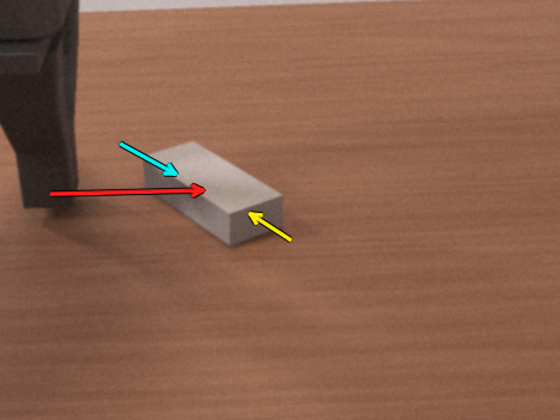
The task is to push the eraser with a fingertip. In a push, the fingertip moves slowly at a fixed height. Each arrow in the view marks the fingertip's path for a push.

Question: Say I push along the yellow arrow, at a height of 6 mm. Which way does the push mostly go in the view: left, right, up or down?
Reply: left

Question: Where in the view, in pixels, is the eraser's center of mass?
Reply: (210, 190)

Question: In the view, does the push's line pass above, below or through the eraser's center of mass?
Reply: Through it

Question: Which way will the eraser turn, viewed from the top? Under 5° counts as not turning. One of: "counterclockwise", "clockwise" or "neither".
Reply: neither
